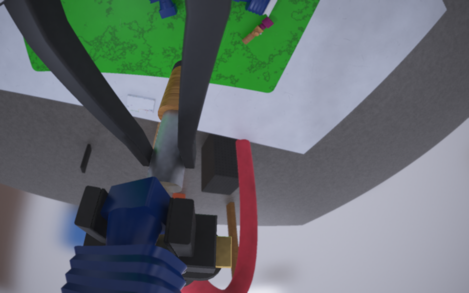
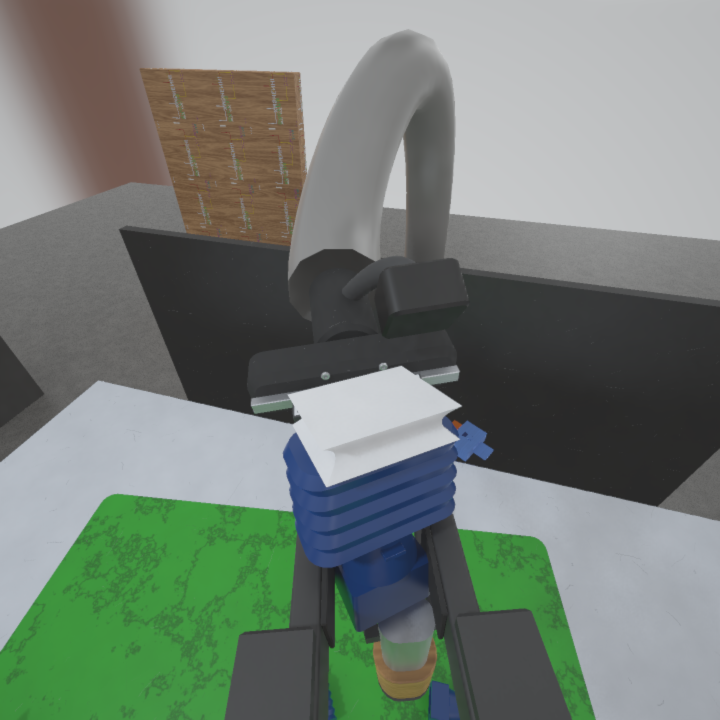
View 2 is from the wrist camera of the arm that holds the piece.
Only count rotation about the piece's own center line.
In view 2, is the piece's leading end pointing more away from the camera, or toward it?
away
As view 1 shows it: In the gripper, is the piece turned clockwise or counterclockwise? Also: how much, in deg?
counterclockwise, 23°
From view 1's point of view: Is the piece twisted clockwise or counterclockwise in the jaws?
counterclockwise
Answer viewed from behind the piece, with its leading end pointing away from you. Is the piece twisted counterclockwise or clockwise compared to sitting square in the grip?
counterclockwise
